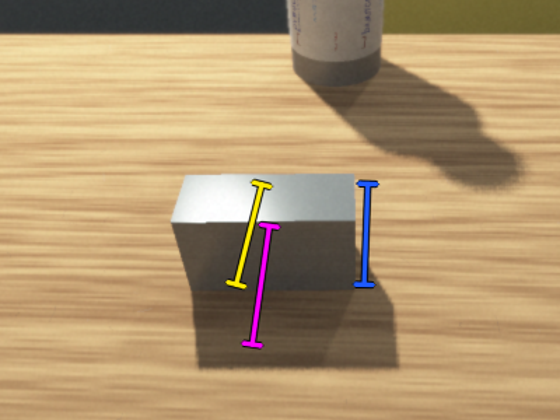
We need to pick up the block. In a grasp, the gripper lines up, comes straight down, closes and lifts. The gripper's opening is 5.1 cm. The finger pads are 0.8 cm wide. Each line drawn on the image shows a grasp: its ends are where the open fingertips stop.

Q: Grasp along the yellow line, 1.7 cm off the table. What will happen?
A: It's held firmly, and lifts cleanly.
